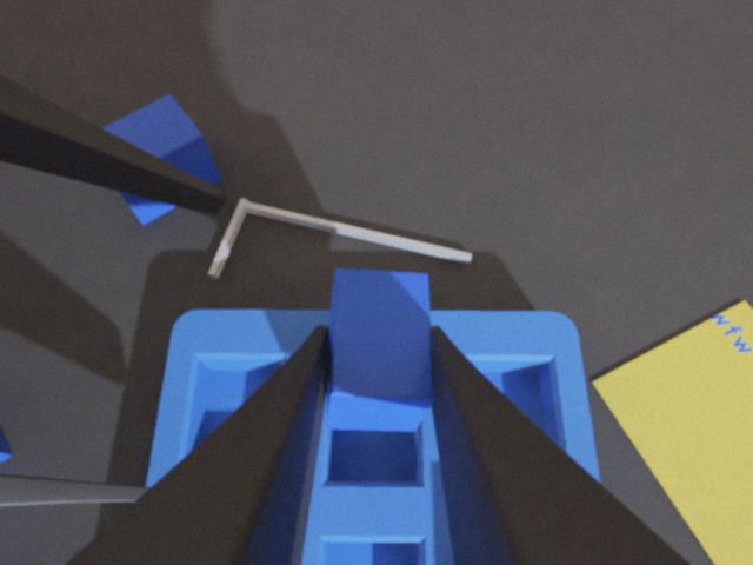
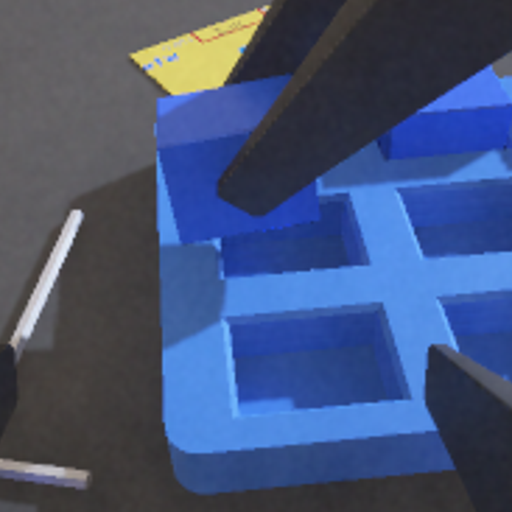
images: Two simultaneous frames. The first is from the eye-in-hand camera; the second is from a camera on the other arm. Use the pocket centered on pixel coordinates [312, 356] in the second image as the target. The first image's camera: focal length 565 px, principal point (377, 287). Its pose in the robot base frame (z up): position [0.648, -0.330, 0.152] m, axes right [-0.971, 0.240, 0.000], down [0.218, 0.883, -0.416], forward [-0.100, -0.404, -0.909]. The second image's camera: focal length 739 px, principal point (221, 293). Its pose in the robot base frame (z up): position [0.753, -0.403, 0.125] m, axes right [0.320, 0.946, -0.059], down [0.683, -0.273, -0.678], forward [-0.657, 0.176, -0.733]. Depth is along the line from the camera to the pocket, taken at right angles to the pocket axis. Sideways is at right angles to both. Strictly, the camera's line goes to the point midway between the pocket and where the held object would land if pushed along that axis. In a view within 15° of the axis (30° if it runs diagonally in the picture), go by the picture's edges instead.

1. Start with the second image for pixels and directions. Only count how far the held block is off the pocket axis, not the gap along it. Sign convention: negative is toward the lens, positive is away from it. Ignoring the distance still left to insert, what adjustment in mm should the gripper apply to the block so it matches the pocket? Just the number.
-32

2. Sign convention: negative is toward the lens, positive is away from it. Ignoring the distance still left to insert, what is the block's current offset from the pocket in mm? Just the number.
32

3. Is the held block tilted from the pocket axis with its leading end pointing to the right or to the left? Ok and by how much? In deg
Right, 6.4°

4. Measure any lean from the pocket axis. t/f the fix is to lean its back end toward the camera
true

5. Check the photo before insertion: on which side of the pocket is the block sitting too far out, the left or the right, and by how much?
The left, 13 mm

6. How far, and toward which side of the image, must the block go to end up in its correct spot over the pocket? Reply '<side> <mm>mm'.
right 13mm
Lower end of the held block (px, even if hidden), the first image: (370, 371)
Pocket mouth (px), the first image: (232, 416)
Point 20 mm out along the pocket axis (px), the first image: (210, 396)
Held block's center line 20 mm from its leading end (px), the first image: (381, 334)
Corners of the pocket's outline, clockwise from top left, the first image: (197, 357), (281, 358), (271, 480), (179, 480)
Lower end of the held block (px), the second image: (245, 206)
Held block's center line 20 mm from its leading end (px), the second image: (230, 120)
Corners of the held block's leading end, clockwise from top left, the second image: (180, 193), (303, 171), (317, 221), (183, 244)
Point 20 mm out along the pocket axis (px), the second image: (315, 283)
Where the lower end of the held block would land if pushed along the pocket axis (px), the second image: (247, 239)
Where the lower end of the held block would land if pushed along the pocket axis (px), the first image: (370, 382)
